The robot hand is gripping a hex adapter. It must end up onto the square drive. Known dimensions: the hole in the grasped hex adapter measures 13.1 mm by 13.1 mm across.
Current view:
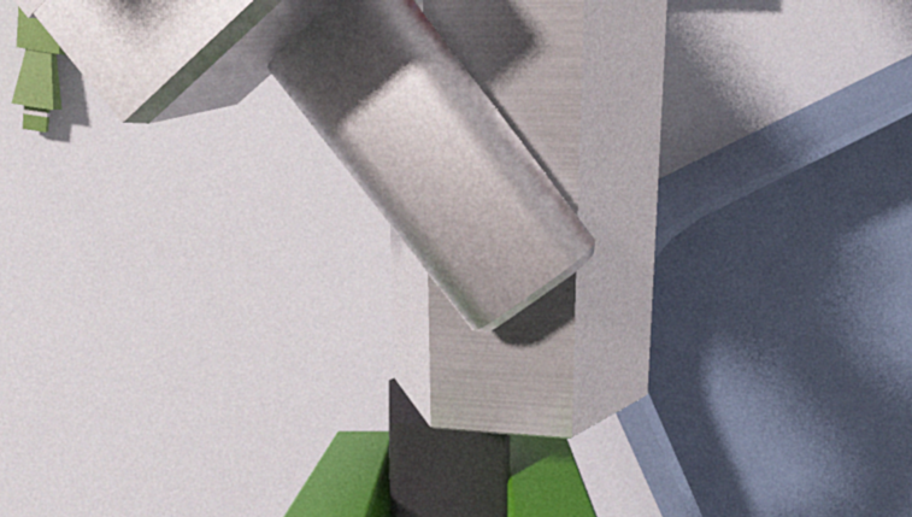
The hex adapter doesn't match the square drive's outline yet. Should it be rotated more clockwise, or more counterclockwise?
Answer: It should be rotated more counterclockwise.
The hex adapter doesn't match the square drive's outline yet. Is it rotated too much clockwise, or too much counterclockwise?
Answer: It's rotated too much clockwise.
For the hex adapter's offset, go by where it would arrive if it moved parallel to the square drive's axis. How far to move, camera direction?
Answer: 7 mm away from the camera.
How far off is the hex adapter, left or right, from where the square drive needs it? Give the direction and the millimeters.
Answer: 7 mm right
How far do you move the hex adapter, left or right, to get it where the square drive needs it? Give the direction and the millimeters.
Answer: 7 mm left
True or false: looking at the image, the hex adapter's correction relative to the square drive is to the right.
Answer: False
